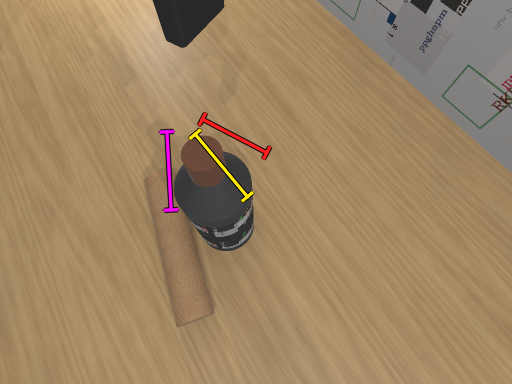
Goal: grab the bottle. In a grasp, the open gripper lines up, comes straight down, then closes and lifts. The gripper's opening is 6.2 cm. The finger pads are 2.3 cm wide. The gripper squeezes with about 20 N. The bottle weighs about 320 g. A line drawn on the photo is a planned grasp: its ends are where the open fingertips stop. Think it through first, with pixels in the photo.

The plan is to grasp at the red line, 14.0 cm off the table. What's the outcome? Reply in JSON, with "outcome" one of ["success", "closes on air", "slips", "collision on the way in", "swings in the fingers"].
Open fingertips: (202, 119) and (266, 152)
Way in: clear.
Between the pads: nothing. They close 1.1 cm to the side of it.
Answer: {"outcome": "closes on air"}
